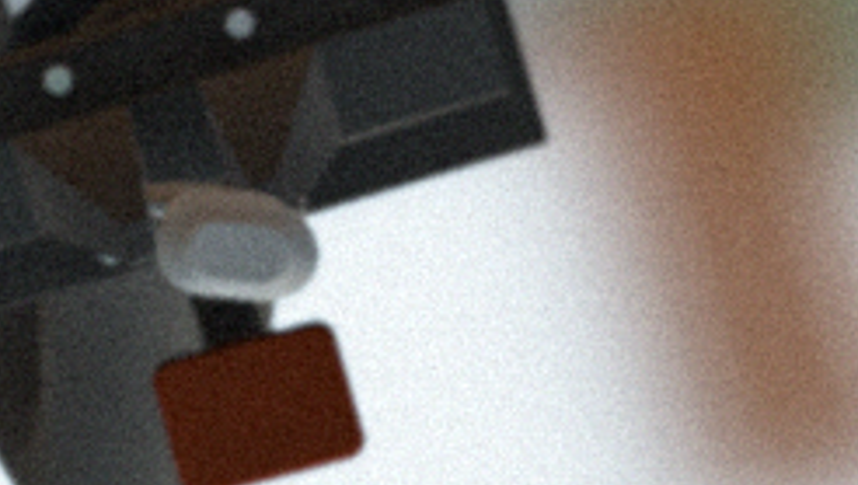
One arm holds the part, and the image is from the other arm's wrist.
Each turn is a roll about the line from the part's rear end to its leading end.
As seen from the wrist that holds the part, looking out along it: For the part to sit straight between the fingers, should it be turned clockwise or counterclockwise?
clockwise
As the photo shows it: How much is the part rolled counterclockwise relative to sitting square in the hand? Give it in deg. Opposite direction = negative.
-23
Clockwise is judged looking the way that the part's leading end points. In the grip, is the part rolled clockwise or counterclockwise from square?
counterclockwise
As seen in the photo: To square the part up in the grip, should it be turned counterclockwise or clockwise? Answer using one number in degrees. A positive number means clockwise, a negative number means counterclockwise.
-23
